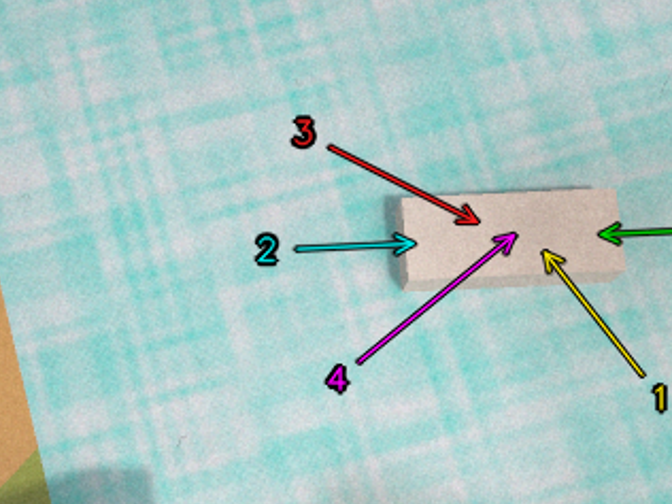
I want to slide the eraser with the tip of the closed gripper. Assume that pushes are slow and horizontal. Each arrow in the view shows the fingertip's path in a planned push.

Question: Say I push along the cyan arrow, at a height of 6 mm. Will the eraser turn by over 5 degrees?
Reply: No

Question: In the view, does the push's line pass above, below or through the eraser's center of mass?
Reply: Through it

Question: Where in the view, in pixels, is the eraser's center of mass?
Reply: [507, 240]

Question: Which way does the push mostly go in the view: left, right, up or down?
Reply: right
